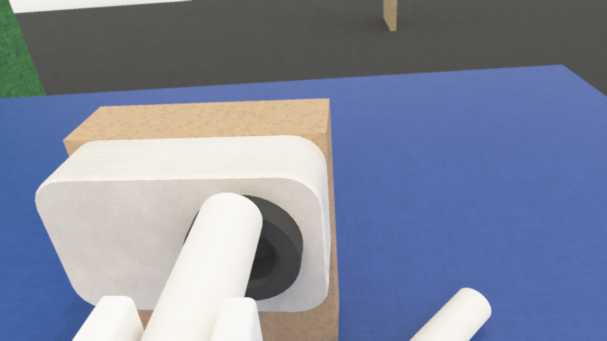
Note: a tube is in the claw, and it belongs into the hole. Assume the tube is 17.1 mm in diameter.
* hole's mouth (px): (241, 259)
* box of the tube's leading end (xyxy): [200, 193, 262, 243]
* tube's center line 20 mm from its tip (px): (212, 271)
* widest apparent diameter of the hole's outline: 69 px
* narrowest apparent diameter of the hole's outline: 50 px
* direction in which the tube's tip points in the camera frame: [0.08, -0.52, 0.85]
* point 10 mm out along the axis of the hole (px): (234, 283)
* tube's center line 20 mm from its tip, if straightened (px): (212, 271)
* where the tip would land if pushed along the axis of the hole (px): (236, 204)
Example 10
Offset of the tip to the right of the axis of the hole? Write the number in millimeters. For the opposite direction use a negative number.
-6
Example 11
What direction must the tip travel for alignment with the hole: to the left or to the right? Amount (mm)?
right, 6 mm
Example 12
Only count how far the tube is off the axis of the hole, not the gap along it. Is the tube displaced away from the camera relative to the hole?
No
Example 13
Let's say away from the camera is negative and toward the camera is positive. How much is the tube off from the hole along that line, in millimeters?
+20 mm
